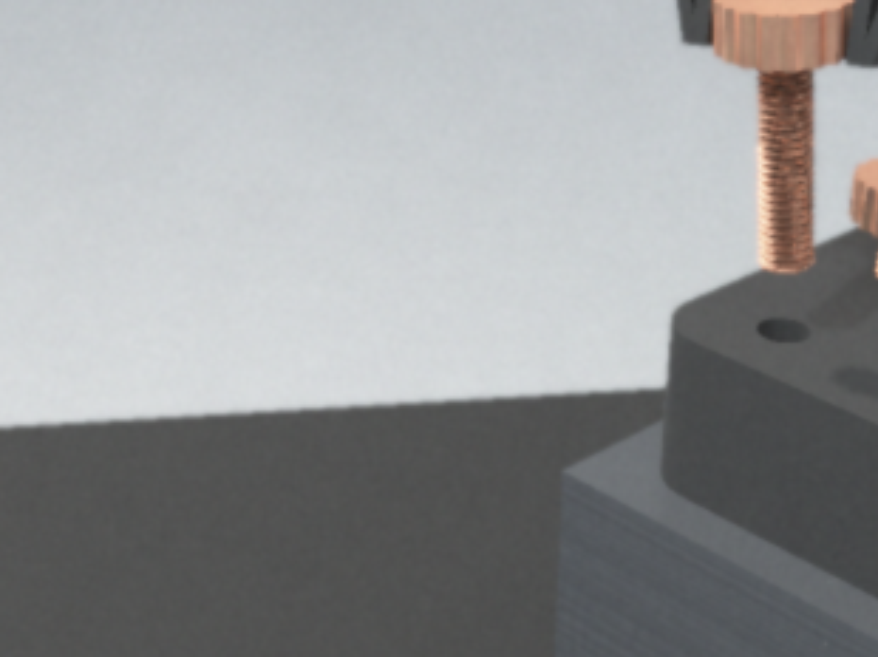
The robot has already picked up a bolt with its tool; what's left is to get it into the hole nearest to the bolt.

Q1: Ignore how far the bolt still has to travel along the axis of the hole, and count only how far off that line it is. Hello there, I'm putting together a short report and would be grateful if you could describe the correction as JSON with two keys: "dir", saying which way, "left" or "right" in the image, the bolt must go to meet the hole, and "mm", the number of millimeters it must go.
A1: {"dir": "right", "mm": 1}
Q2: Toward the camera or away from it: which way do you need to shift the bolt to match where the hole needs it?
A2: Away
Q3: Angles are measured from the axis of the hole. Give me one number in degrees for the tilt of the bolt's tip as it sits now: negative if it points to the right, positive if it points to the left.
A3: -6°
